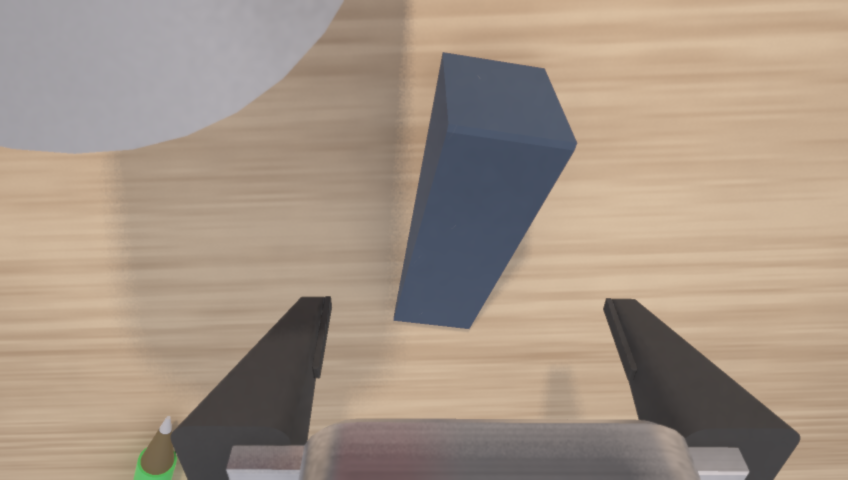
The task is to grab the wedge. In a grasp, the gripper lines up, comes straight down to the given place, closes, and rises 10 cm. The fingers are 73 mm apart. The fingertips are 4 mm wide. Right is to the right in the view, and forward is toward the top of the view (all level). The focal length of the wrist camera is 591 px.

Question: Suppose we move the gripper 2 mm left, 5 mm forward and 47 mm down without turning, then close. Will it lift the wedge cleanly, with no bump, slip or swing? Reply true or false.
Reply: true
